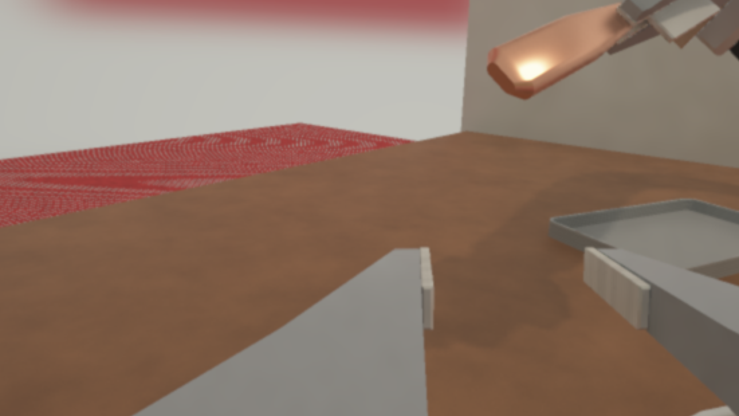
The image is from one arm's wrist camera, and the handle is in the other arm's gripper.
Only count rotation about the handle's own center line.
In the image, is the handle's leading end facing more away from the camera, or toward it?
toward
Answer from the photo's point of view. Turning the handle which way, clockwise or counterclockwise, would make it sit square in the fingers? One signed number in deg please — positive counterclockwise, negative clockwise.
1
